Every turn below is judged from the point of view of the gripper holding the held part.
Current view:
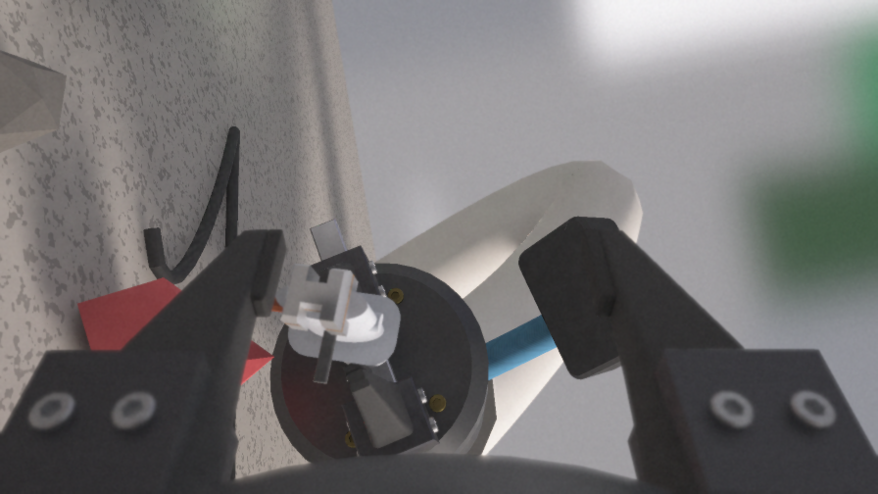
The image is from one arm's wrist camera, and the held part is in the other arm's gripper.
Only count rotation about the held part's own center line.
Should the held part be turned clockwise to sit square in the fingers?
Yes
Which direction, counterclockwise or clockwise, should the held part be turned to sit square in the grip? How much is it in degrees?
31° clockwise
